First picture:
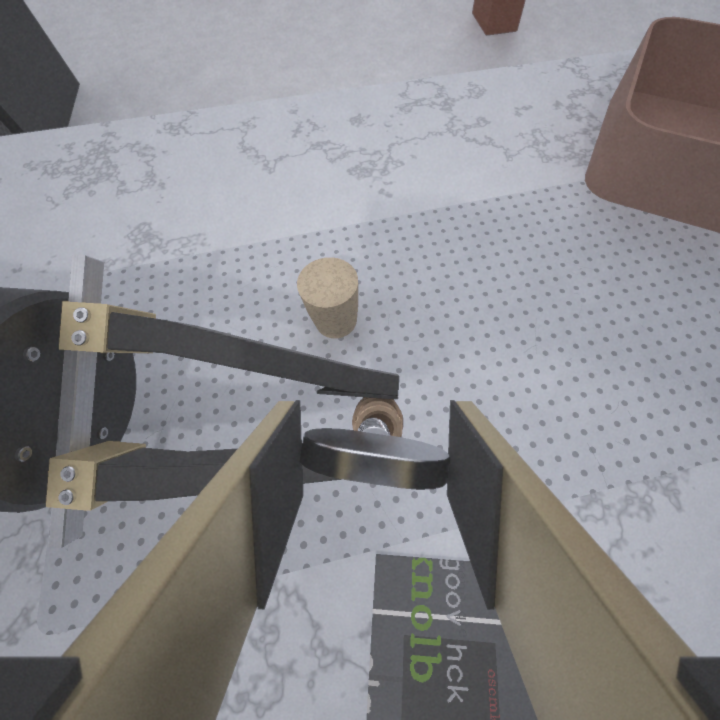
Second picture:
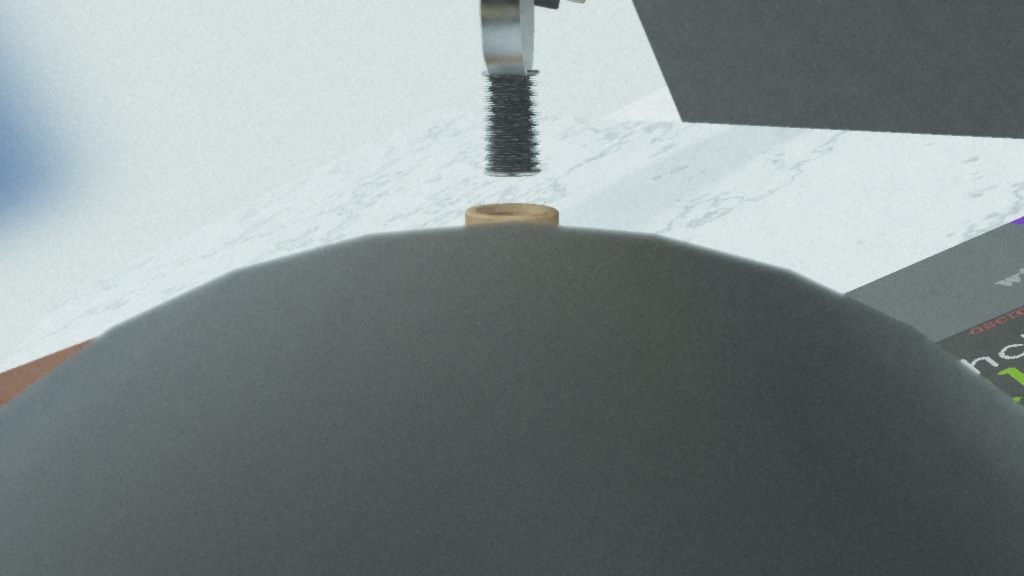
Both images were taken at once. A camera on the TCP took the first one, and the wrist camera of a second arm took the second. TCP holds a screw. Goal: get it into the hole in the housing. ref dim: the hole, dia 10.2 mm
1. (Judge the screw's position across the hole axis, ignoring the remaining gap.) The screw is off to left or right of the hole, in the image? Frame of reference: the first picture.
Left
